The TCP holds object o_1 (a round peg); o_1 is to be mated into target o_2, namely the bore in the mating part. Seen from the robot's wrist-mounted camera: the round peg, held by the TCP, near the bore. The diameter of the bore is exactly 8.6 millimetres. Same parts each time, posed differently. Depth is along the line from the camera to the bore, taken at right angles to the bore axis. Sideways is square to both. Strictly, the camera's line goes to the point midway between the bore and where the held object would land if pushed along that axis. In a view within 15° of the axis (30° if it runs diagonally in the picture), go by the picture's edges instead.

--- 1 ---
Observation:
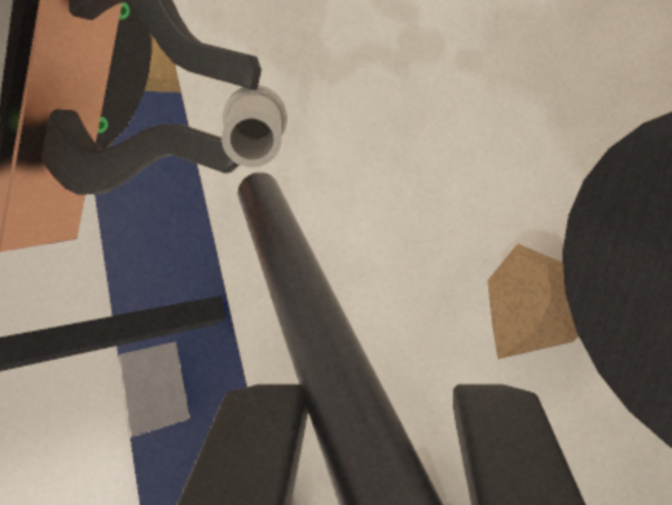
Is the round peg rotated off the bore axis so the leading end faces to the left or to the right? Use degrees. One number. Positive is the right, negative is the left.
-11
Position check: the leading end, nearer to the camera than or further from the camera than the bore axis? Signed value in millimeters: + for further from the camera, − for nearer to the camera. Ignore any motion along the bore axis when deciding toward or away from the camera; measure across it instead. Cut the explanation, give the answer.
4

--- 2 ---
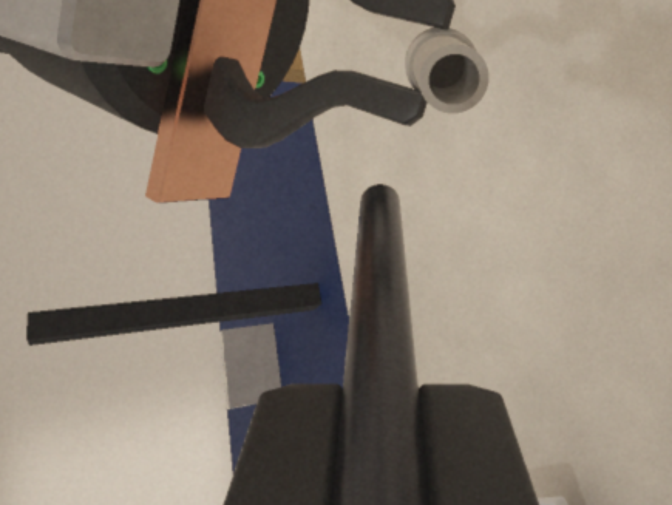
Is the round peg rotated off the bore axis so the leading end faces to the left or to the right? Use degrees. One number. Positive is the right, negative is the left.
0
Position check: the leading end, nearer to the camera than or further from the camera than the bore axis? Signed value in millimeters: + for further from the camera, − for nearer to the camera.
17

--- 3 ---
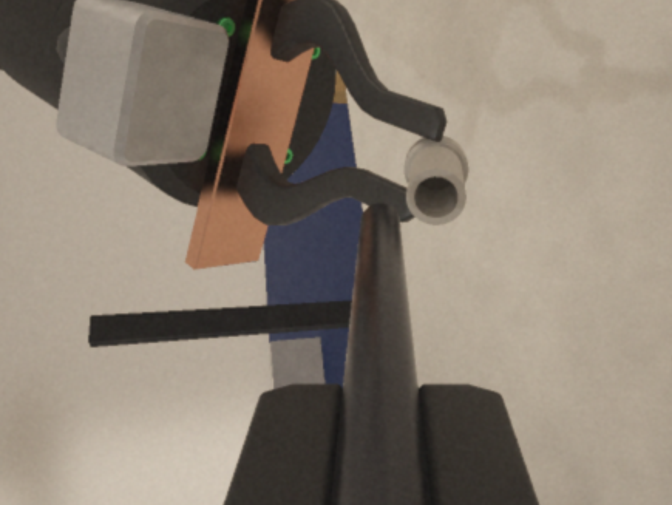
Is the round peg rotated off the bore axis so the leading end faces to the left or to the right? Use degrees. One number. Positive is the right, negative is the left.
-5
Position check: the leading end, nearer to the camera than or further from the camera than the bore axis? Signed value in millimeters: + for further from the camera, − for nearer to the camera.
2

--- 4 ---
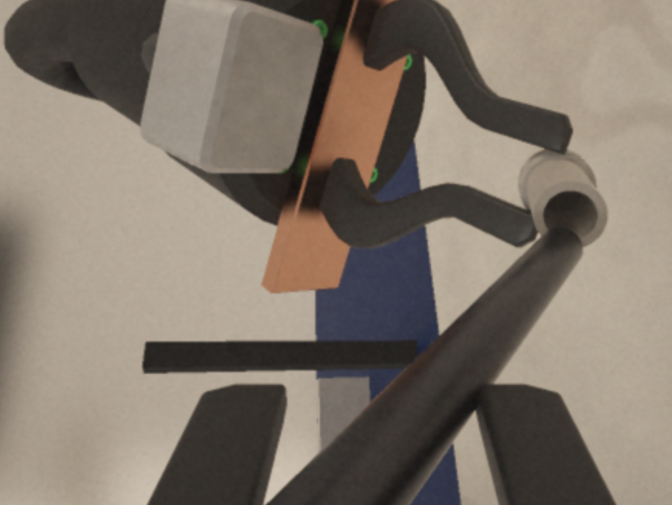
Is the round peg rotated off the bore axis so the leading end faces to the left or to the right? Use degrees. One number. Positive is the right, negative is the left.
17
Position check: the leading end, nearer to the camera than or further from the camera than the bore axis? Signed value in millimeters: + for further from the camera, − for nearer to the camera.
4

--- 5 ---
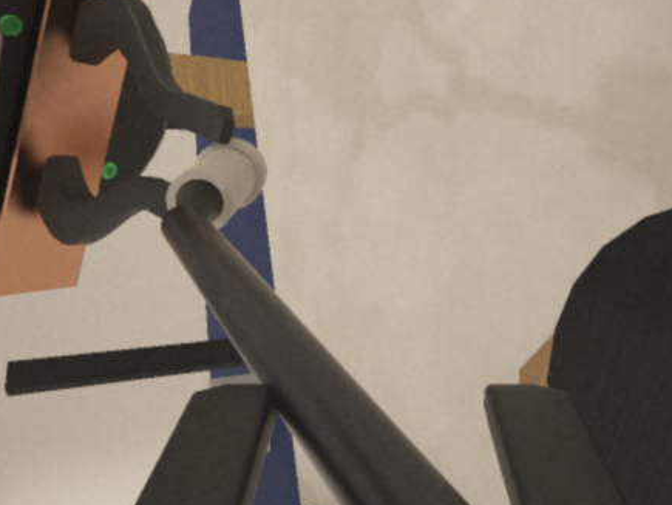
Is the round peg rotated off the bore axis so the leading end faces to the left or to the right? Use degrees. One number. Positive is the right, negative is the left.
-32
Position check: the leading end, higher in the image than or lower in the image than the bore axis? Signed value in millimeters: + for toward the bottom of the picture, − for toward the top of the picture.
1

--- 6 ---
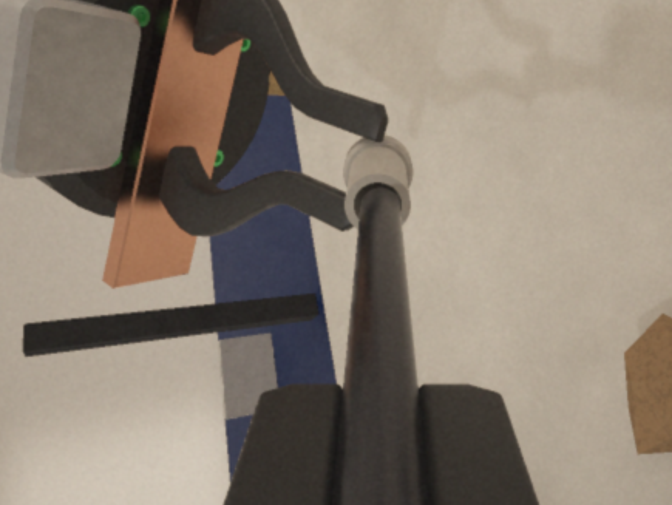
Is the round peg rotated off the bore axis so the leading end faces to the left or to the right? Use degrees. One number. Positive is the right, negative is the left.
0
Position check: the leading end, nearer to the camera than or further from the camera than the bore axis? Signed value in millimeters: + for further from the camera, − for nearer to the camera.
0

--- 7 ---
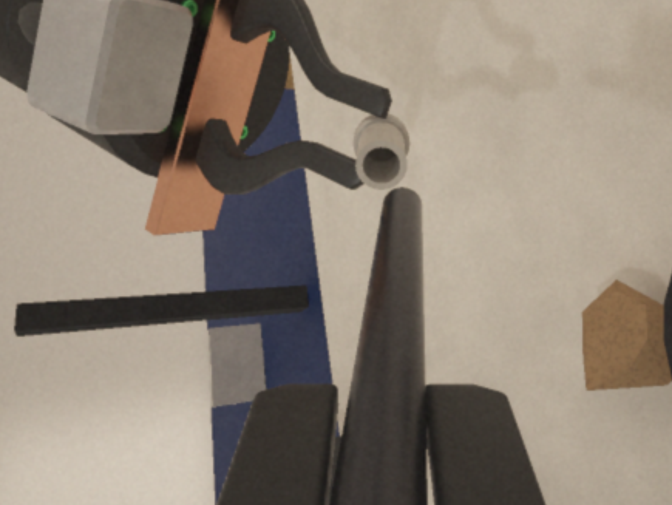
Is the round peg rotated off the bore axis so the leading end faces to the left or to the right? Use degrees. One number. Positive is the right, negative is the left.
4
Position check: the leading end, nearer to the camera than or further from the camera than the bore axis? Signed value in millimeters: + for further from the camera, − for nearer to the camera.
-1

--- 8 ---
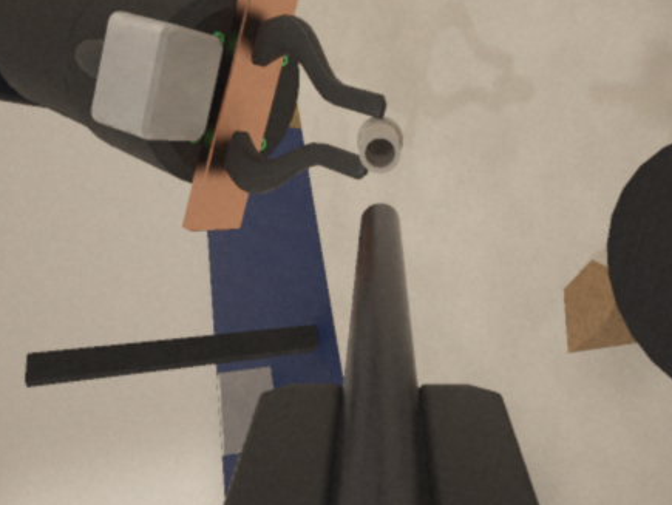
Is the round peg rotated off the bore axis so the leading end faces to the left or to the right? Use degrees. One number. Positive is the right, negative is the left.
0
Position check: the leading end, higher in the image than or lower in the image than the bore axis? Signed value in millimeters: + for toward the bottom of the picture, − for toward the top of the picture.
0
